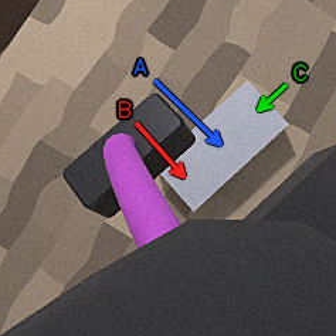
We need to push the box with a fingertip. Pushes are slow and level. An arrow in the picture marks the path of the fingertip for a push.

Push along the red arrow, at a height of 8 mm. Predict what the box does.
It slides, and turns counterclockwise by about 20° (seen from above).
